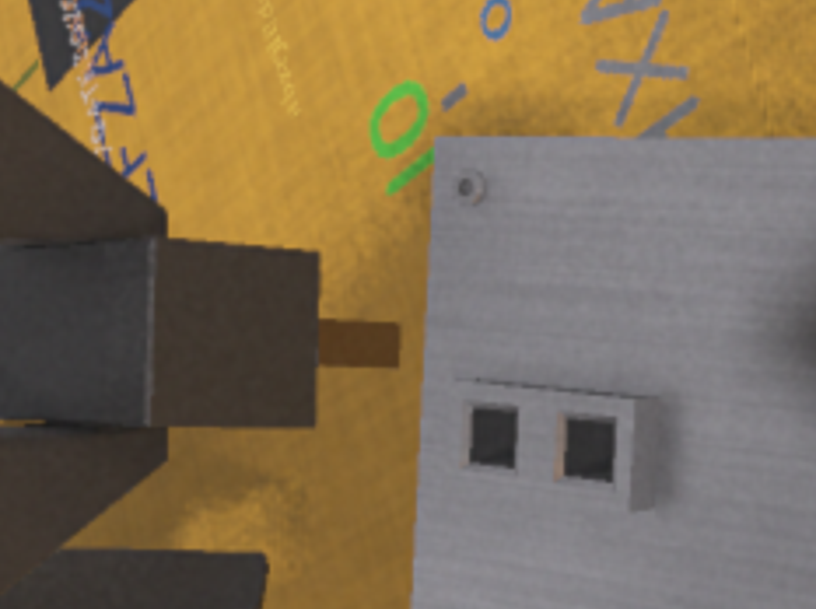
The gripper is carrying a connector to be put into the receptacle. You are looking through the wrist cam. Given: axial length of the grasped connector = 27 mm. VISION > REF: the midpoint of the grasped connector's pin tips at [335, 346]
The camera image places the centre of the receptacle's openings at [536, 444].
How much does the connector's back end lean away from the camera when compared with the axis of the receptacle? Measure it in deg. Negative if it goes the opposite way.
7

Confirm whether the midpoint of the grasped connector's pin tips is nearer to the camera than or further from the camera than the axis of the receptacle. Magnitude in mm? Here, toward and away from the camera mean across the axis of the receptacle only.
9 mm nearer

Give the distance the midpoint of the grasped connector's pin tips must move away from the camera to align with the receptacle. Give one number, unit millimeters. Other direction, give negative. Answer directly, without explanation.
9

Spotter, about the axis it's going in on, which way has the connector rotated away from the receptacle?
Counterclockwise

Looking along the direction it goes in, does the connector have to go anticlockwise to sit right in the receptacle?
No

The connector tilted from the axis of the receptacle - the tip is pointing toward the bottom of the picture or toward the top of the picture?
down

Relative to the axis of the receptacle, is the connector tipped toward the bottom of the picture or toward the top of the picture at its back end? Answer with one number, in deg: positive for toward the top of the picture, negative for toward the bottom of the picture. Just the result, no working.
3
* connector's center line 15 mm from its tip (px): [187, 339]
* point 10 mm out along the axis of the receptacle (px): [474, 449]
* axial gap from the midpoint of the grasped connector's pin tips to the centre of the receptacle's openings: 39 mm
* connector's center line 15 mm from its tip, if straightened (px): [203, 348]
